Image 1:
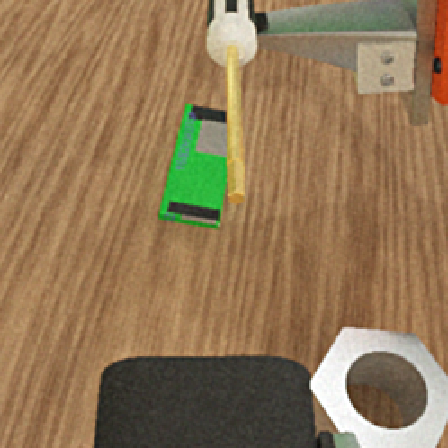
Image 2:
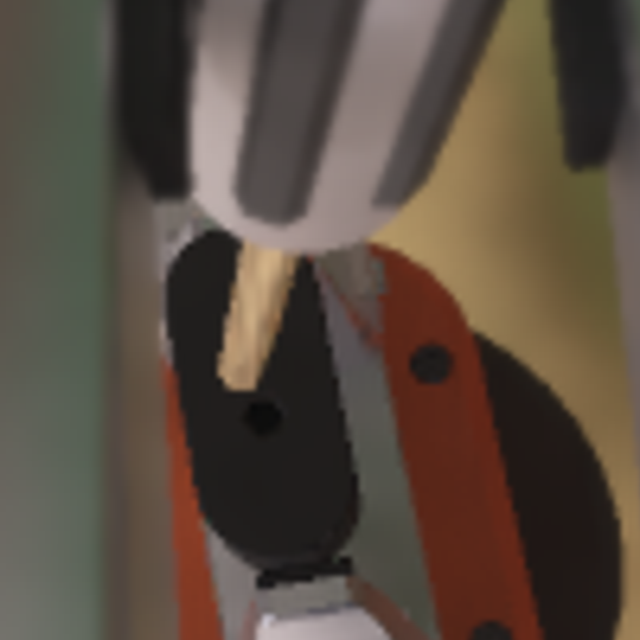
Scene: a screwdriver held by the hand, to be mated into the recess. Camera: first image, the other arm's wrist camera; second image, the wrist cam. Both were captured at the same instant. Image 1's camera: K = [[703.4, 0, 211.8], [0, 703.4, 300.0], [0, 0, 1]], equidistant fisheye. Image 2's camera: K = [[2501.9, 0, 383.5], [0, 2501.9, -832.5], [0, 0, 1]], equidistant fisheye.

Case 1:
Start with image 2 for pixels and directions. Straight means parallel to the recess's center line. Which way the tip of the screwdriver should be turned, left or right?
It should be turned to the right.
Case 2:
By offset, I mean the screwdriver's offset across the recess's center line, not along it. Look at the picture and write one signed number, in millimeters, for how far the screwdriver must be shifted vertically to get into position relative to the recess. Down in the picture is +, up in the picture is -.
-2 mm
